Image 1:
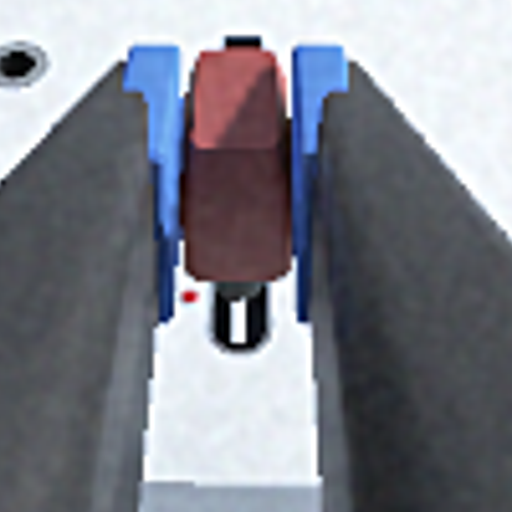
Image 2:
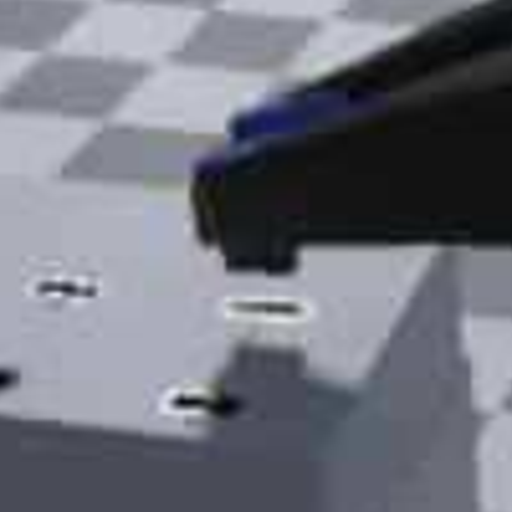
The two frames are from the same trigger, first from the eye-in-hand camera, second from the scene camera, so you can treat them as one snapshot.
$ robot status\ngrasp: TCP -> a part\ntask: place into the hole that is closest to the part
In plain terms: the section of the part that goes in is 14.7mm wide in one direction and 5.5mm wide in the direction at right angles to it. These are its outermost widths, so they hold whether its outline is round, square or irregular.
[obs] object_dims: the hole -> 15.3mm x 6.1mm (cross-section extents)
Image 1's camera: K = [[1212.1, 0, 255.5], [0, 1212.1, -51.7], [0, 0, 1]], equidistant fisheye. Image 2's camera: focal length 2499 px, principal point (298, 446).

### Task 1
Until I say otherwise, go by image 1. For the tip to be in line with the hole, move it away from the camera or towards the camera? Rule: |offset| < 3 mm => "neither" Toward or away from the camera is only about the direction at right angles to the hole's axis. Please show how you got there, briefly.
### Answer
Image 1: tip at (238, 251), hole at (239, 297)
Image 2: tip at (262, 267), hole at (266, 309)
Let g be the gap along the axis, d the offset away from image 1's camera, and s the offset to the right in image 1
s ≈ -0.1 mm
In image 1 it looks 5.2 mm out along the axis: 0.59 g + 0.81 d = 5.2
In image 2 it looks 7.6 mm out along the axis: 0.86 g + 0.19 d + 0.47 s = 7.6
Solving: g = 8.9 mm, d = -0.1 mm
=> neither
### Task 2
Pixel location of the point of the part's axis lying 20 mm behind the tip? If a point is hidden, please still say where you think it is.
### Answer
(236, 123)
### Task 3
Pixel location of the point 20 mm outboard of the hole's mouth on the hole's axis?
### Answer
(239, 186)
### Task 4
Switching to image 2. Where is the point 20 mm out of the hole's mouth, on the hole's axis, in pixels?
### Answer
(256, 213)
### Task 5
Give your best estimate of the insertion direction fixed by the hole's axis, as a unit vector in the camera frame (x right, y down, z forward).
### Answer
[0.09, 0.83, 0.55]
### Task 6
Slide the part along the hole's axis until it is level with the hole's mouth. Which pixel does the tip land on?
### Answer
(266, 309)
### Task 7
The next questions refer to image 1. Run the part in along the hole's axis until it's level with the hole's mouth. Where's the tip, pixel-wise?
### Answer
(238, 297)
